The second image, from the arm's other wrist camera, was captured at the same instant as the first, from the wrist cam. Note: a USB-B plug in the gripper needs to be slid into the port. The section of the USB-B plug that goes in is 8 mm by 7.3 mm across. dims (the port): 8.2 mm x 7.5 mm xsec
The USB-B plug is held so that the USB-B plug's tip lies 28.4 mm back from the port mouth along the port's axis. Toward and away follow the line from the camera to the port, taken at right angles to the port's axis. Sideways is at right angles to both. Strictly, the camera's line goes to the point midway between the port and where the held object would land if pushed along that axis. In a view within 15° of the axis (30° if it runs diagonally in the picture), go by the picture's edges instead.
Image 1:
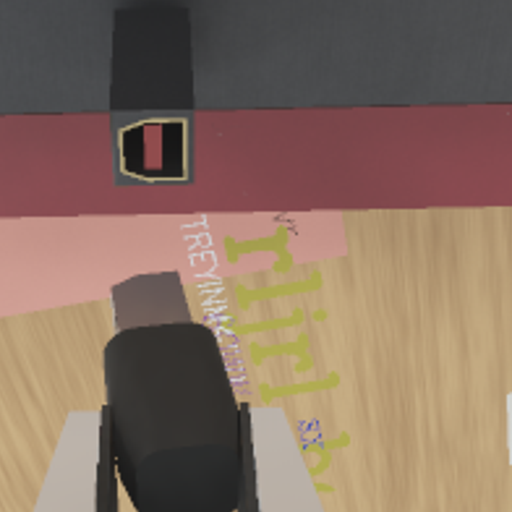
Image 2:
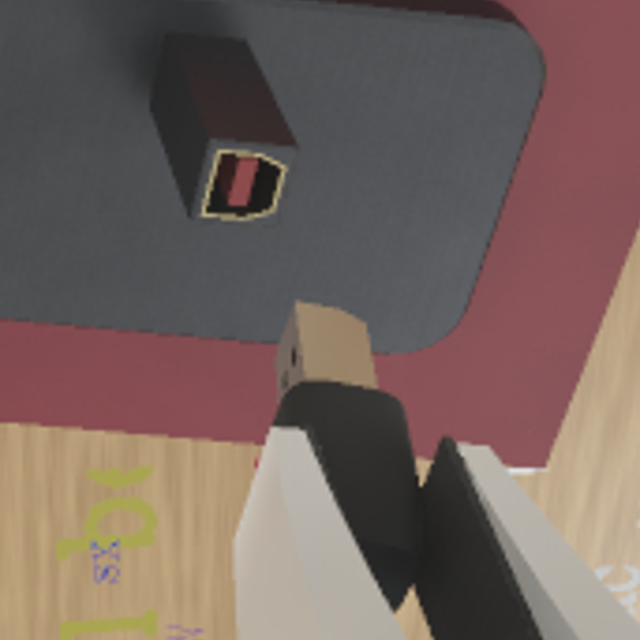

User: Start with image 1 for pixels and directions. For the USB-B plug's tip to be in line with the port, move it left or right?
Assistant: Right
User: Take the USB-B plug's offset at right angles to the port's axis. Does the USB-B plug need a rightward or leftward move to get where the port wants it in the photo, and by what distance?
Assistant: Rightward, 0.9 mm
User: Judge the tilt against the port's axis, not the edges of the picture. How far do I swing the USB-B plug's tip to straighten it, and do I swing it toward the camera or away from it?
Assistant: 8°, toward the camera
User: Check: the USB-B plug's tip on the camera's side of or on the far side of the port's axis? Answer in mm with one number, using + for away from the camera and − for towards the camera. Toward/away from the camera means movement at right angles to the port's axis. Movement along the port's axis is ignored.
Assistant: +0.8
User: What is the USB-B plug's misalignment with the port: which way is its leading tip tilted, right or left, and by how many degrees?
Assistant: Left, 8 degrees
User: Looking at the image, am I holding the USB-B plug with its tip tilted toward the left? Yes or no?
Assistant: Yes
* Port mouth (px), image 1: (153, 150)
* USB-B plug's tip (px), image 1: (145, 304)
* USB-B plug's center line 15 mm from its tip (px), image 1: (164, 388)
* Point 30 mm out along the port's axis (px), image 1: (153, 307)
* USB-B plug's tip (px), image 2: (321, 335)
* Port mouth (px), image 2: (244, 186)
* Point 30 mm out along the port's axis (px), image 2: (314, 350)
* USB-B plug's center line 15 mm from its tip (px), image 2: (337, 449)
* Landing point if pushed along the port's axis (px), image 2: (254, 181)
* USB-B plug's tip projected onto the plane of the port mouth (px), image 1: (145, 156)
